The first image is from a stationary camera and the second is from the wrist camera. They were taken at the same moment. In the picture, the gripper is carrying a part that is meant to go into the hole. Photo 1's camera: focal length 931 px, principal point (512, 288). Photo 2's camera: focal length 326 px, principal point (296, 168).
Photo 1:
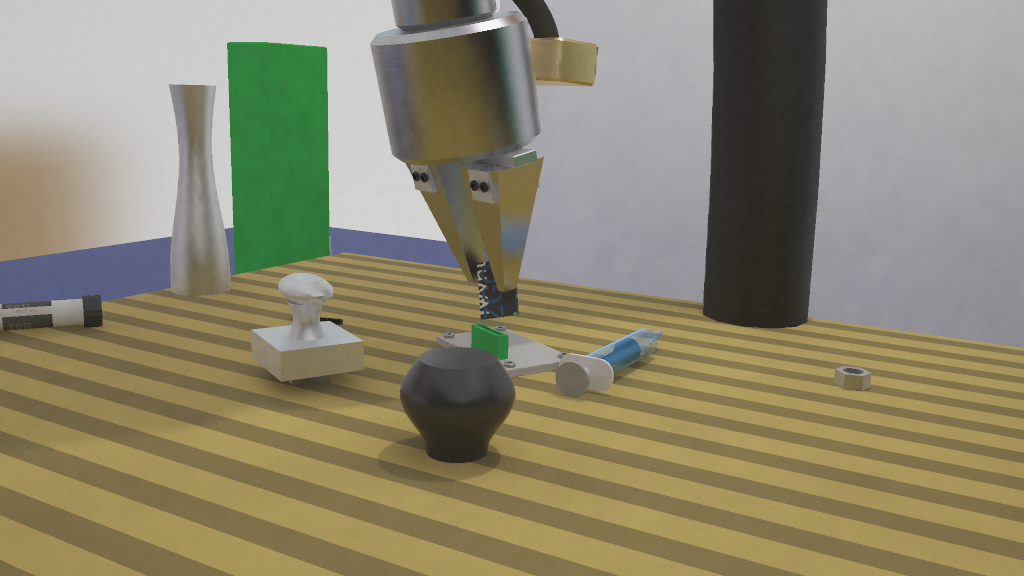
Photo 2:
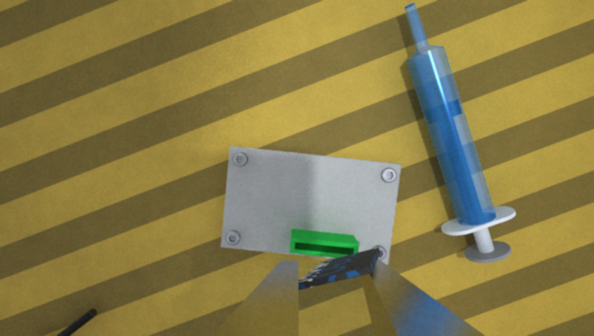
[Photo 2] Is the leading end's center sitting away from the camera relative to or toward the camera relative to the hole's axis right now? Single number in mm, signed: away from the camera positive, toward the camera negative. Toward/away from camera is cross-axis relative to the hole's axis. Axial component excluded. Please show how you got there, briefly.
Photo 2: leading end at (349, 257), hole at (324, 248)
Photo 1: leading end at (499, 317), hole at (489, 329)
Let g be the gap along the axis, d the offset away from photo 2's camera, and s the offset to the right in photo 2
s ≈ 8.5 mm
In photo 2 it looks 5.5 mm out along the axis: 0.32 g + 0.94 d - 0.09 s = 5.5
In photo 1 it looks 7.0 mm out along the axis: 0.97 g - 0.21 d - 0.13 s = 7.0
Solving: g = 9.1 mm, d = 3.6 mm
Answer: 3.6

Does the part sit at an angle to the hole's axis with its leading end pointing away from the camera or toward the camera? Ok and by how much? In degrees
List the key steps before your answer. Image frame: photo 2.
Leading end at (349, 257)
30 mm back along its center line: (333, 277)
If it were straight, that would be at (366, 292)
The difference has a component of 22.4 px toward the camera
At about 3.21 px/mm, that's 22.4 / 3.21 = 7.0 mm
Its back end leans asin(7.0 / 30) = 13° that way, so its leading end points away from the camera
Answer: Away, 13°

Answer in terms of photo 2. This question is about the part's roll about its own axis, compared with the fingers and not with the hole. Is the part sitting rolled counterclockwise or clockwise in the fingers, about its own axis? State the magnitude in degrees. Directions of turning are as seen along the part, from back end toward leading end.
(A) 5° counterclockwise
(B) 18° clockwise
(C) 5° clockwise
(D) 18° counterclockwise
D

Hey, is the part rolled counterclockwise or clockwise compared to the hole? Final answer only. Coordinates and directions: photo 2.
Counterclockwise

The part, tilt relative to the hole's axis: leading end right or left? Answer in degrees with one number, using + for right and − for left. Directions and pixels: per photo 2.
15

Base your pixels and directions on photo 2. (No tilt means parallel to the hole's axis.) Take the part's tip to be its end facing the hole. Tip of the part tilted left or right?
Right

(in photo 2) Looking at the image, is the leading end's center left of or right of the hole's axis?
Right
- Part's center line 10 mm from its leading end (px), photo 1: (498, 299)
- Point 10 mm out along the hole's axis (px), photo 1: (490, 312)
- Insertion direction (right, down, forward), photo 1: [-0.03, 0.98, 0.21]
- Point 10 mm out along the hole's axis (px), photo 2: (326, 257)
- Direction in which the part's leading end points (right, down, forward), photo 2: [0.32, 0.06, 0.94]
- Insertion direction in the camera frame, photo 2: [0.00, -0.08, 1.00]
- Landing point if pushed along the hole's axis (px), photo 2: (346, 249)
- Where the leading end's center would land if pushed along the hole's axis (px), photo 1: (499, 333)

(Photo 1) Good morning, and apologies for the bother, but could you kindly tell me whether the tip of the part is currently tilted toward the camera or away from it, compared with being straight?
Toward

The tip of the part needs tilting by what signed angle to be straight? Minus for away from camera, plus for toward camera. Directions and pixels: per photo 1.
-20°

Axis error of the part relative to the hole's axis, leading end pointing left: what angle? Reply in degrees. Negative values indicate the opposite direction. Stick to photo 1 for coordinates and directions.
-6

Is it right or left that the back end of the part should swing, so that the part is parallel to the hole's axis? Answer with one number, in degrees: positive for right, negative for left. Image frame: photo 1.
6

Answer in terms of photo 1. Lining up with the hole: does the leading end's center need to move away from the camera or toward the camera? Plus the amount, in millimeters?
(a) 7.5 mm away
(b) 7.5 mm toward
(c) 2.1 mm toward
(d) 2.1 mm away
a

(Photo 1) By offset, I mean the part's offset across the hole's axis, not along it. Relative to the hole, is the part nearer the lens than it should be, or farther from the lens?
Nearer
